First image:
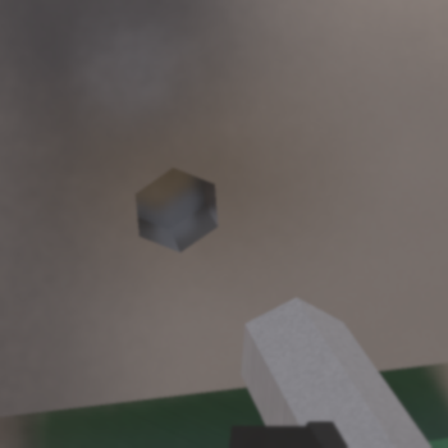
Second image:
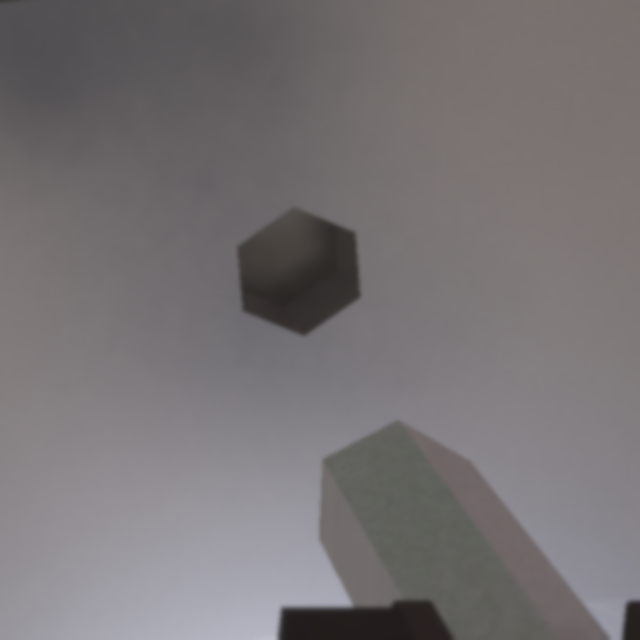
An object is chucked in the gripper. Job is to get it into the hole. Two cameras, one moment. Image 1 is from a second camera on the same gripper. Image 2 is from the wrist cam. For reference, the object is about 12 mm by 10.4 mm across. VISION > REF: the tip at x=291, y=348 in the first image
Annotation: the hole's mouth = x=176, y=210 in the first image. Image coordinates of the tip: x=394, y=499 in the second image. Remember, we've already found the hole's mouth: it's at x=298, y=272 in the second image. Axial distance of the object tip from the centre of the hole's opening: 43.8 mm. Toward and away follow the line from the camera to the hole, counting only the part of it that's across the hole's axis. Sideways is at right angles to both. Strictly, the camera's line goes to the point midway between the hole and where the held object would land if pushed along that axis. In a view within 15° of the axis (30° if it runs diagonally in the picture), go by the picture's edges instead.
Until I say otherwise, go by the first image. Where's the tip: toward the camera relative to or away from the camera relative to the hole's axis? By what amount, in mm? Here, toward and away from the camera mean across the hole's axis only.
Toward, 0.1 mm

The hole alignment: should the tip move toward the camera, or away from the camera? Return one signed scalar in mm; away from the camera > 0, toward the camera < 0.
0.1

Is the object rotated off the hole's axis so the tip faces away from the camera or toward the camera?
Toward

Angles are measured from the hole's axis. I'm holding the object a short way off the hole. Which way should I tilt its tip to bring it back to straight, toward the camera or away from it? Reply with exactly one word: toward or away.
away

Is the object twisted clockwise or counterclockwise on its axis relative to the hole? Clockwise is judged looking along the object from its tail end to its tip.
Clockwise

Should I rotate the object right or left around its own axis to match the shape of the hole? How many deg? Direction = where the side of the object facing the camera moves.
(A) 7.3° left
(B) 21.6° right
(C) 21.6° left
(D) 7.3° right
A

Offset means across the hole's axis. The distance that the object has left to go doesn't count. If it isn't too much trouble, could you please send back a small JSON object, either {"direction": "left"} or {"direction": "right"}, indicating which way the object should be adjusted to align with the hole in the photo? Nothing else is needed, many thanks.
{"direction": "left"}

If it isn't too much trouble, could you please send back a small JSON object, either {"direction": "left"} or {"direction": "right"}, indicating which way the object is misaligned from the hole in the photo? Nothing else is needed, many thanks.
{"direction": "right"}
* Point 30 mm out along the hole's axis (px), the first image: x=227, y=306
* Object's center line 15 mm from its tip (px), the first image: x=342, y=433
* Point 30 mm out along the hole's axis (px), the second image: x=387, y=395
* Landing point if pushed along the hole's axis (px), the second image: x=263, y=292
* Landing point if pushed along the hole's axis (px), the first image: x=200, y=196

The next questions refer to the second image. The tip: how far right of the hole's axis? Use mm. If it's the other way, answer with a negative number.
-3.4

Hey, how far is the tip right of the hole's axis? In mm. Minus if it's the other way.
-3.4
